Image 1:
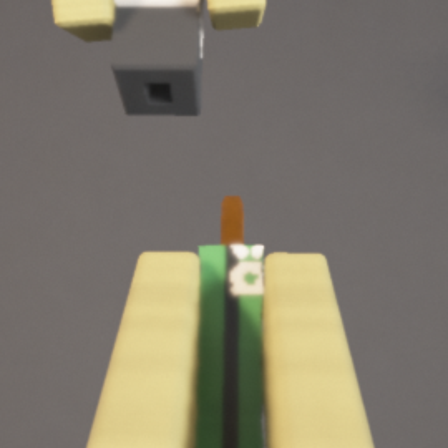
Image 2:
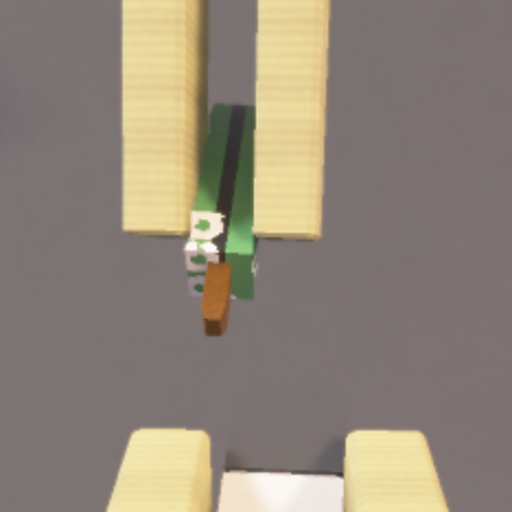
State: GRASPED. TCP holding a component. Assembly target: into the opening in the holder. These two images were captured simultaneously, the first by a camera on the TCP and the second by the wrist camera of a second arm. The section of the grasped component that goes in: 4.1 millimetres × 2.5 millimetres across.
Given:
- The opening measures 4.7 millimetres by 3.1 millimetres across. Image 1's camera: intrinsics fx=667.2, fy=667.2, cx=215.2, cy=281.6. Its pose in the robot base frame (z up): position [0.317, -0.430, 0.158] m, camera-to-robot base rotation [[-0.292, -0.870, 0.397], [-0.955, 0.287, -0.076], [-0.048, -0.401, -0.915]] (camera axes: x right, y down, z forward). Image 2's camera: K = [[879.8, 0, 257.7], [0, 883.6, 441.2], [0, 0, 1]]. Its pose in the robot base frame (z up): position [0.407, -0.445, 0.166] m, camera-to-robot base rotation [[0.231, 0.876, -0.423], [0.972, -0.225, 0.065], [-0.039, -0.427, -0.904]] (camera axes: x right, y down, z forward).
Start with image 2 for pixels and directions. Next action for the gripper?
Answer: Tilt the component's tail end 3 deg away from the camera, pivoting on its tip. Roll it 3 deg clockwise, as seen from its tail end. Move the component 9.0 mm right and 2.7 mm towards the camera. Then slide it straight in.
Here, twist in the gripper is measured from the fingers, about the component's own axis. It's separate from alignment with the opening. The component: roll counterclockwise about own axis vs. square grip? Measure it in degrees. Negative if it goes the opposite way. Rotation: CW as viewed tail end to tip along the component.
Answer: 3
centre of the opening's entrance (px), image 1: (158, 94)
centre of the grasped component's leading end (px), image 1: (233, 200)
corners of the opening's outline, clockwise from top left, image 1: (143, 83), (169, 83), (172, 103), (148, 103)
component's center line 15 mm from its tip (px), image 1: (231, 322)
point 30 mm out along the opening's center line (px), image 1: (148, 335)
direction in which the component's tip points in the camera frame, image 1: [0.02, -0.95, 0.30]
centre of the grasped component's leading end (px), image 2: (212, 327)
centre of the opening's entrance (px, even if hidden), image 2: (292, 428)
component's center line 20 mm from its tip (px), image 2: (232, 191)
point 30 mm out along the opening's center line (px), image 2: (310, 208)
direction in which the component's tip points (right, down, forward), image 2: [-0.09, 0.85, -0.51]
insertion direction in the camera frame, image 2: [-0.09, 0.83, -0.56]
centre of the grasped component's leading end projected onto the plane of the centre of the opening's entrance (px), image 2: (195, 433)
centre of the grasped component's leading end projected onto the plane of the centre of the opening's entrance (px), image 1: (234, 100)
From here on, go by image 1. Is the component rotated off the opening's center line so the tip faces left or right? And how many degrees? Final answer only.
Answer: 0 deg
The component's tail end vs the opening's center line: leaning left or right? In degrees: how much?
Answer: 0 deg
